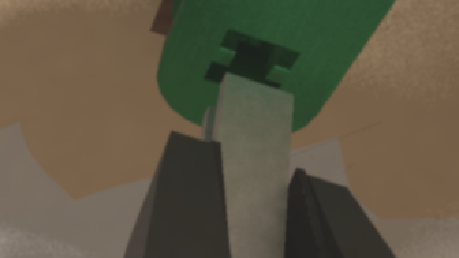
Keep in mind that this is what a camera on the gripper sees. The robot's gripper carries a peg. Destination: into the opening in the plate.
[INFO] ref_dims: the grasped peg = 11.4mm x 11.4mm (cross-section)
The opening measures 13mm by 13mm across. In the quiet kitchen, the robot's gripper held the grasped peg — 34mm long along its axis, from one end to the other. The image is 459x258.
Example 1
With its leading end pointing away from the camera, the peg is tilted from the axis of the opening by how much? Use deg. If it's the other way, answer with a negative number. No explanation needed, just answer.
0
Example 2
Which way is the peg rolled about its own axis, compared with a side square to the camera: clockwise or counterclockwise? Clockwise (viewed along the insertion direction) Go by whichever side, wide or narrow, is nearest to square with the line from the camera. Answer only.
clockwise
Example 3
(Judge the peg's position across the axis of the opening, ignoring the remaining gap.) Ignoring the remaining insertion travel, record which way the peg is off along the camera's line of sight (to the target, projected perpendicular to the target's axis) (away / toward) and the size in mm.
Toward, 0.7 mm
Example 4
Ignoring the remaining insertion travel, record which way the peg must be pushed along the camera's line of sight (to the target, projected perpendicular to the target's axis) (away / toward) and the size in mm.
Away, 0.7 mm
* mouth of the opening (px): (251, 66)
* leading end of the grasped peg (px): (247, 105)
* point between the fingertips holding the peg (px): (237, 204)
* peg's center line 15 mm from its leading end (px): (238, 179)
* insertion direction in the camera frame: [0.15, -0.67, 0.73]
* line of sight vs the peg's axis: 48 degrees
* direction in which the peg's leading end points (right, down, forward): [0.15, -0.67, 0.73]
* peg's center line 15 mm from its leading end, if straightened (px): (238, 178)
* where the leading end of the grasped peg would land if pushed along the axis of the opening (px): (252, 64)
